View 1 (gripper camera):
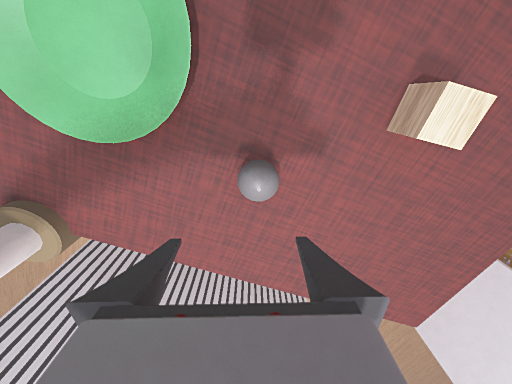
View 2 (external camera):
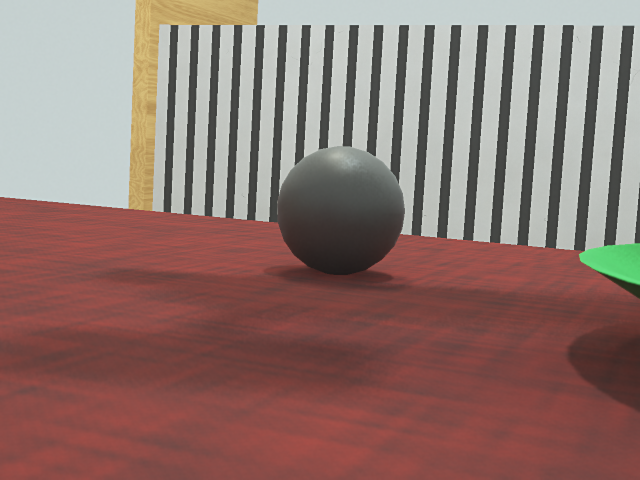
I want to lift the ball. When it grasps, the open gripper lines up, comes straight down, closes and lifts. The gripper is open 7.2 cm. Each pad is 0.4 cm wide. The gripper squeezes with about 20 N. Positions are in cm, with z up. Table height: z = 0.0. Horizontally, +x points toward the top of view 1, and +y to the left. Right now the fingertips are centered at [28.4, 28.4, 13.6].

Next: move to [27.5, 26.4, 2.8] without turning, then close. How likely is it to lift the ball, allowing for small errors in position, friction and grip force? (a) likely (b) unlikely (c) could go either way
a

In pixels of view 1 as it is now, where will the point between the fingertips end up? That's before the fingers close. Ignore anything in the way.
[262, 185]

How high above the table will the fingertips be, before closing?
2.8 cm
